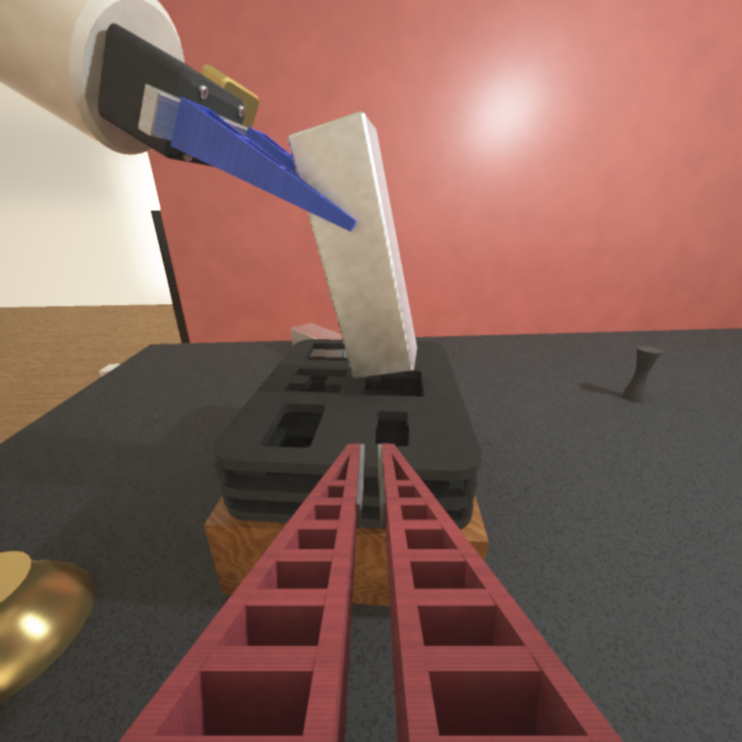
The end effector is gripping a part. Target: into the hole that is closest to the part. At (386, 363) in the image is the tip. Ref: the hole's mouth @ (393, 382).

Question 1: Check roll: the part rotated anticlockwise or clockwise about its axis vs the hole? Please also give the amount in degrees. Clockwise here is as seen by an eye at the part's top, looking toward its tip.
6 degrees clockwise
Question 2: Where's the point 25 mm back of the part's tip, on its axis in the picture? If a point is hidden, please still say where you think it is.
(378, 325)
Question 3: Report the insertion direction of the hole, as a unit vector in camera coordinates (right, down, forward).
[0.00, 0.91, 0.41]
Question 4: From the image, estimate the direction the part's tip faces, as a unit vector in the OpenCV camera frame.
[0.22, 0.90, 0.39]
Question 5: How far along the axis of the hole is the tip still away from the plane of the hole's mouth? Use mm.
13.2 mm
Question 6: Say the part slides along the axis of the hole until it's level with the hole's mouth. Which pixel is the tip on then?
(386, 381)
